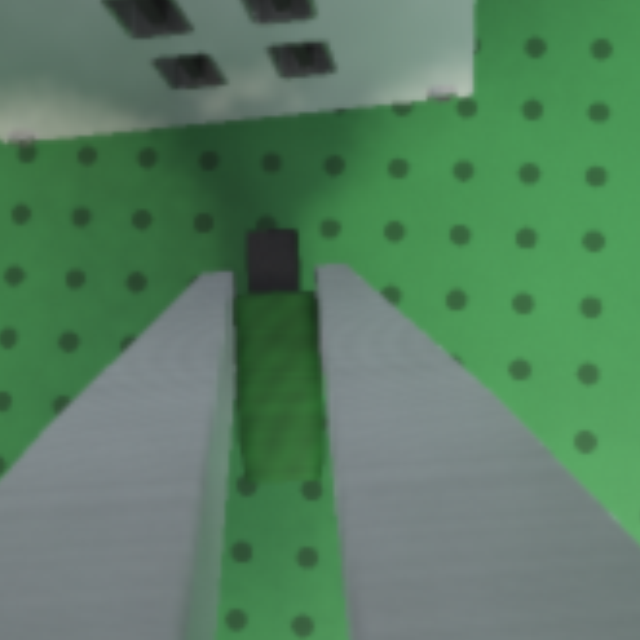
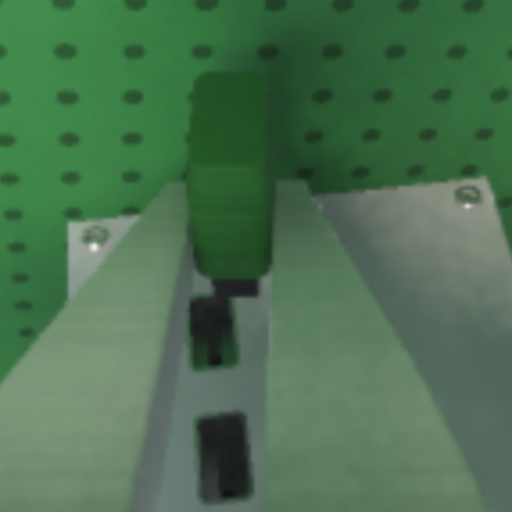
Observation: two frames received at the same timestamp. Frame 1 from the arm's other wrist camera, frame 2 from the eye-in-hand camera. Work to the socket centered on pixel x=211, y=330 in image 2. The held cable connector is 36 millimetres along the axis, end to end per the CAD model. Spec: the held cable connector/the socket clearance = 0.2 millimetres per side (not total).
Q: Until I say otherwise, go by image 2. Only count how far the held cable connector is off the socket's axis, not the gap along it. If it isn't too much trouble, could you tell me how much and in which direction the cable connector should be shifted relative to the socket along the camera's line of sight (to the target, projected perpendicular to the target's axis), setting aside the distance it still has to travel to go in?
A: 3.7 mm away from the camera
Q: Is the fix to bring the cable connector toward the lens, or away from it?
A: Away from the lens, 3.7 mm.
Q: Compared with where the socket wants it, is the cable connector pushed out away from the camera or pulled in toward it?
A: Pulled in
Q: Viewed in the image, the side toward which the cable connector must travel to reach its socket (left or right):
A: Left
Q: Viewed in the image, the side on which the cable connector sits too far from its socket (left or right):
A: Right
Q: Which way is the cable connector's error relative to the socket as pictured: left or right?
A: Right
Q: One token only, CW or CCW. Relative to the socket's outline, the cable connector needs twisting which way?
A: CCW
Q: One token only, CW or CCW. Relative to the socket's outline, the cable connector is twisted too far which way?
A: CW
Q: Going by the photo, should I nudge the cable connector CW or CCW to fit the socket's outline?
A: Nudge it 7° CCW.
